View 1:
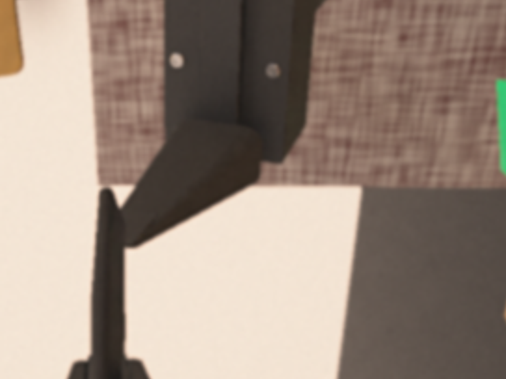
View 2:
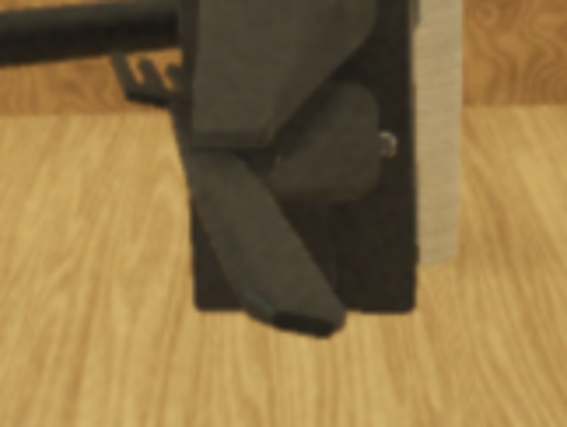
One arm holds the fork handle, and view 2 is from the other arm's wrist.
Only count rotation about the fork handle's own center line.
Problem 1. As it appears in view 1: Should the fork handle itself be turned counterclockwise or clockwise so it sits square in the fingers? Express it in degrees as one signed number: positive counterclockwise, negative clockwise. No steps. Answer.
-16
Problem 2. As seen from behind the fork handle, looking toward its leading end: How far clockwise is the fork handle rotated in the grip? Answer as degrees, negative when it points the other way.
-16
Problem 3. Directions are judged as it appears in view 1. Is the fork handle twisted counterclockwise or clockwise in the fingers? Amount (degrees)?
Counterclockwise, 16 degrees
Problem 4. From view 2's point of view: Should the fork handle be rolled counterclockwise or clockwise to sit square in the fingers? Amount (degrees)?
Counterclockwise, 16 degrees
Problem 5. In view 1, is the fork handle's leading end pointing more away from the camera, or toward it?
Away
